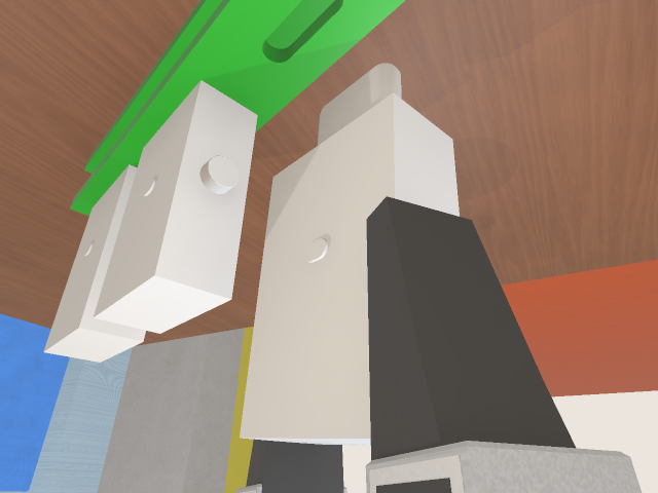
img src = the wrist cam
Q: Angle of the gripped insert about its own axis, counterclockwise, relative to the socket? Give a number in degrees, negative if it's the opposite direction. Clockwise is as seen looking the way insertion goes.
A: 1

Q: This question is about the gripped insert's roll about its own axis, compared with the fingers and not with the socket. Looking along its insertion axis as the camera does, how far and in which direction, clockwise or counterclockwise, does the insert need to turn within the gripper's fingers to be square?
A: It needs to turn 18° counterclockwise in the fingers.

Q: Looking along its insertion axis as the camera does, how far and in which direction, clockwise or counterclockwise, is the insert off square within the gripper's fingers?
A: It's 18° clockwise off square in the fingers.

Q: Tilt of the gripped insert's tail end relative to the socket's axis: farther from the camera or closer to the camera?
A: Farther

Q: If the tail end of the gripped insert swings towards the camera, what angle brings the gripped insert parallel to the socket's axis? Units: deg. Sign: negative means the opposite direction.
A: 3

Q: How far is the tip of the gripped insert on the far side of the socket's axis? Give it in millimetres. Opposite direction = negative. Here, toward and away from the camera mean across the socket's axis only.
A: 9.2
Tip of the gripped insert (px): (358, 94)
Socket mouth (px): (300, 25)
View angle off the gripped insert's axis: 45 degrees
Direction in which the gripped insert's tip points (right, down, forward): [0.05, -0.90, 0.44]
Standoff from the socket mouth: 11.2 mm
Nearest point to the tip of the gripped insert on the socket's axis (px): (297, 58)
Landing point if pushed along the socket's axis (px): (357, 62)
